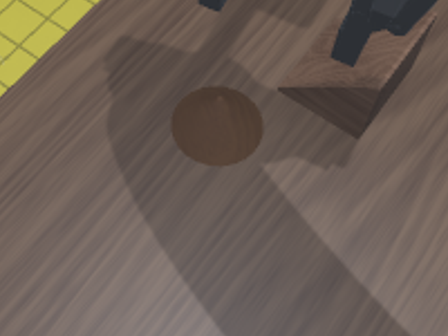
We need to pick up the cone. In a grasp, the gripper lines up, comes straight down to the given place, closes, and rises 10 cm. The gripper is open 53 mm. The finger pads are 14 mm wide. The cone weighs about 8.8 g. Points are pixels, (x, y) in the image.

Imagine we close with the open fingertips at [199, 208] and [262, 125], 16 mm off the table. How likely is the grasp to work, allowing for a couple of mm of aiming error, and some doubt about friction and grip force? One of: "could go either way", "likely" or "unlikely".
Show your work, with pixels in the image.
Way in: clear.
Between the pads: nothing. They close 6 mm to the side of it.
Answer: unlikely
